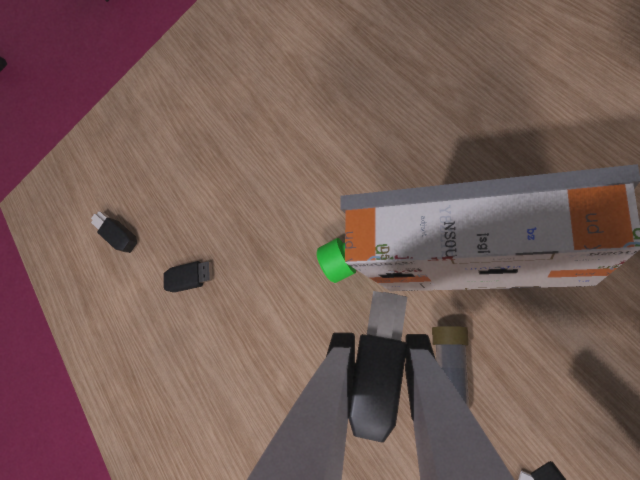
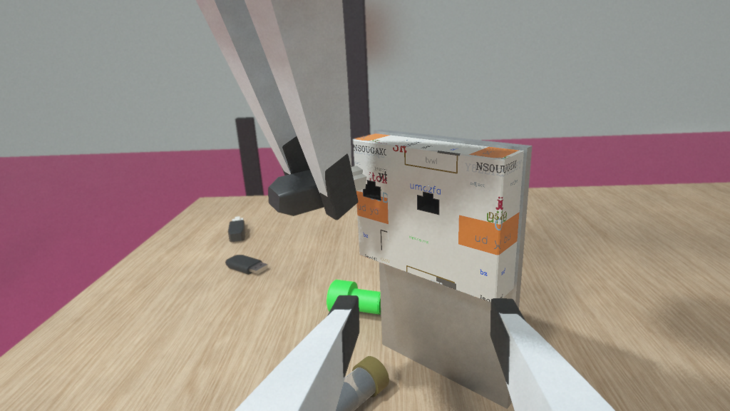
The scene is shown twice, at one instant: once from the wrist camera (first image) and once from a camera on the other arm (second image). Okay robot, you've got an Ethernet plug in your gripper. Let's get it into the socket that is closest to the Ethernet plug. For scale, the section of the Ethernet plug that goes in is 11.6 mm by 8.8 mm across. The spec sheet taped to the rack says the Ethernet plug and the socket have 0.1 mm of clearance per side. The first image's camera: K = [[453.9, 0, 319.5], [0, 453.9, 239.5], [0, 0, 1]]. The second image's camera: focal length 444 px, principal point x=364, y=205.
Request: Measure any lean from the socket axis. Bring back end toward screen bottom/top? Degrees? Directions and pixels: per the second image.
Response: Toward screen bottom, 4°
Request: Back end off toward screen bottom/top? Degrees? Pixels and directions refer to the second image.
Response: Toward screen top, 4°
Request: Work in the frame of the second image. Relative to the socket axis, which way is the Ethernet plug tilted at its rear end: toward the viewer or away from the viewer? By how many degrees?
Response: Away, 8°
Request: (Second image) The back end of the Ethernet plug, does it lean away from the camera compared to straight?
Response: Yes
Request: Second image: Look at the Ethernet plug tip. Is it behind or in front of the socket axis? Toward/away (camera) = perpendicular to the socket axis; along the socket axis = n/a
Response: In front
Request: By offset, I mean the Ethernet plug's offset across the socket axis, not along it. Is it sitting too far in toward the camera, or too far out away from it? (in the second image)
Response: Too far in toward the camera
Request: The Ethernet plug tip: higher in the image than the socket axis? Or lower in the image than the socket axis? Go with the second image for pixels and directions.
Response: Higher
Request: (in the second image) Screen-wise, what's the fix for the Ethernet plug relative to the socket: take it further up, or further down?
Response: Take it further down on the screen.
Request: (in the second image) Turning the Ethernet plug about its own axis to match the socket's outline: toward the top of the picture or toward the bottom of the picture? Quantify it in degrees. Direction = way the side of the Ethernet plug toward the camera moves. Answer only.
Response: Up, 14°
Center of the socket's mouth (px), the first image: x=396, y=275
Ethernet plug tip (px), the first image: x=390, y=294
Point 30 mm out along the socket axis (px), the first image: x=398, y=359
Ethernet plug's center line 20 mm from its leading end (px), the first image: x=381, y=352
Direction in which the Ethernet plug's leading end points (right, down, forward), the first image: [0.18, -0.97, 0.19]
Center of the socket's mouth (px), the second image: x=371, y=191
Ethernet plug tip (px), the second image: x=359, y=177
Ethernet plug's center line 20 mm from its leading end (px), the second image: x=325, y=186
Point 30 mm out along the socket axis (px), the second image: x=329, y=208
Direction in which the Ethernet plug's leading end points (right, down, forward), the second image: [0.78, -0.24, 0.58]
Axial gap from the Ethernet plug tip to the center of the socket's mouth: 8.3 mm
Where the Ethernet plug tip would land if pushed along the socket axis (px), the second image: x=370, y=173
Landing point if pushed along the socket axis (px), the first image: x=389, y=271
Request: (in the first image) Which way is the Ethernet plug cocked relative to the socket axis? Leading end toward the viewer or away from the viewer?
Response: Toward
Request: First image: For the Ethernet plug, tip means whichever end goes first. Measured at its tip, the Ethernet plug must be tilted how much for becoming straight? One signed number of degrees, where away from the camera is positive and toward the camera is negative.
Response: +2°
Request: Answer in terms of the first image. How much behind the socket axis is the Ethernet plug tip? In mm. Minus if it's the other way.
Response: -9.2
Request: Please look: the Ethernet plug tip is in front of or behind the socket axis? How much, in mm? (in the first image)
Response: In front, 9.2 mm
